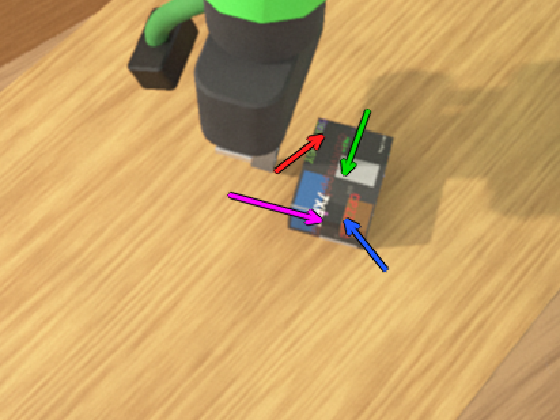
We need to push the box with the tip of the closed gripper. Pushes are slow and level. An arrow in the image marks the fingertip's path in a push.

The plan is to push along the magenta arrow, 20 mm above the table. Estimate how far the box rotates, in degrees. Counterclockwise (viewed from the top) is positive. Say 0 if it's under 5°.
28
